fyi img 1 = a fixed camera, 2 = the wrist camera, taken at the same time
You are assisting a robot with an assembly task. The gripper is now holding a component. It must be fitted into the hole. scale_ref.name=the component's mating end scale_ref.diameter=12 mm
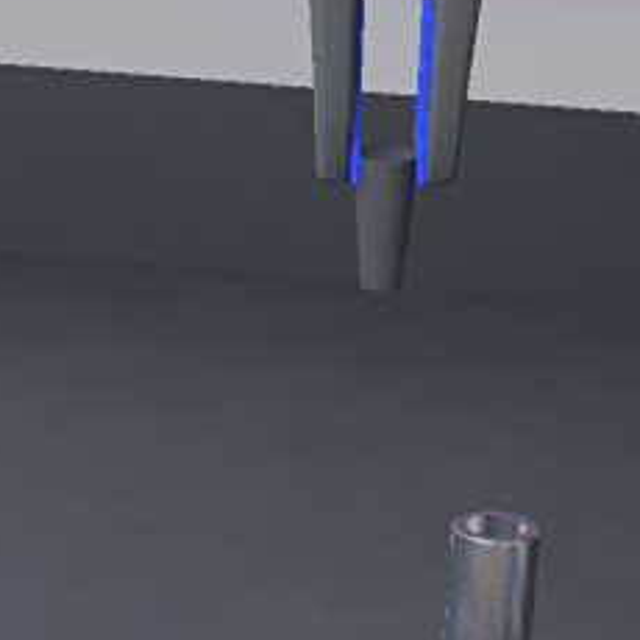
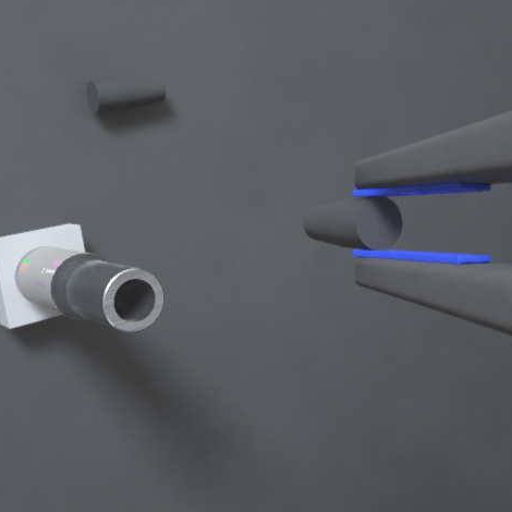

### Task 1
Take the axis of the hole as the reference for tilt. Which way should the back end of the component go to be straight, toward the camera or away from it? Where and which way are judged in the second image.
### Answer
Away from the camera, by 9°.
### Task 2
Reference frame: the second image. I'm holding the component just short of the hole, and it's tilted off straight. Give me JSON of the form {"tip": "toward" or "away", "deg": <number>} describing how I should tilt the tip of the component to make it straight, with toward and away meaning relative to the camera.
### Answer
{"tip": "toward", "deg": 9}
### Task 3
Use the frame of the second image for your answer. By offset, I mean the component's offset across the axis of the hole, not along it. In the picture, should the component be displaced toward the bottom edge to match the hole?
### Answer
Yes
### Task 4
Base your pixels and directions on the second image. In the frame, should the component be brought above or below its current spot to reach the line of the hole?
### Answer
Below
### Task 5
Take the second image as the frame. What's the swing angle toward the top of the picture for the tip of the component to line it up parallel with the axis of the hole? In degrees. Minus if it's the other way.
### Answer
0
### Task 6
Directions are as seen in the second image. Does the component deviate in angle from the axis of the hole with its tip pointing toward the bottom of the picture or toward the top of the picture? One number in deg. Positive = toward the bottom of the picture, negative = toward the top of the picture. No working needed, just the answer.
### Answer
0
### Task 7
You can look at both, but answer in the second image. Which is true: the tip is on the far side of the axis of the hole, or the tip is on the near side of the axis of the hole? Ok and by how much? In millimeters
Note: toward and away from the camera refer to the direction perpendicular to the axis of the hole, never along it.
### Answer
28.3 mm to the far side
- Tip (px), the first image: (381, 283)
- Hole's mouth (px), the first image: (496, 526)
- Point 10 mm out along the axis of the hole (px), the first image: (500, 481)
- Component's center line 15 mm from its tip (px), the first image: (383, 219)
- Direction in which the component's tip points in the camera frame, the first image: [-0.06, 0.91, 0.40]
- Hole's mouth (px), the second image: (134, 300)
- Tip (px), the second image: (318, 223)
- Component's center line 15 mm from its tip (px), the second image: (347, 223)
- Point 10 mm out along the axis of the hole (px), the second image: (149, 304)
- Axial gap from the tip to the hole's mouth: 43.7 mm
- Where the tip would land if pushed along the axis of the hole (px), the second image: (234, 219)
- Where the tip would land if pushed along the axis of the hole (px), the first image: (370, 471)
